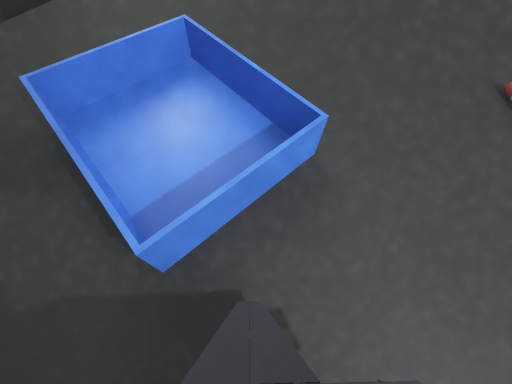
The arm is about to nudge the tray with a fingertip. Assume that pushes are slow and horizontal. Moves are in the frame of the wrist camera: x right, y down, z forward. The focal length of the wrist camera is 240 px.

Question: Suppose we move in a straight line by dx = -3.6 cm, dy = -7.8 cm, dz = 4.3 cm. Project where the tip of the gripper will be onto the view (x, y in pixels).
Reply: (204, 178)

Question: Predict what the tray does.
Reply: It slides along with almost no turn.

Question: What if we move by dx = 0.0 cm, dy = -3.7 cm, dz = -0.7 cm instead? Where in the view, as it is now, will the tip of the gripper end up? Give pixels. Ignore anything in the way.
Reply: (248, 246)

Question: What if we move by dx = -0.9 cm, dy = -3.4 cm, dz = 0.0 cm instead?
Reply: (233, 248)
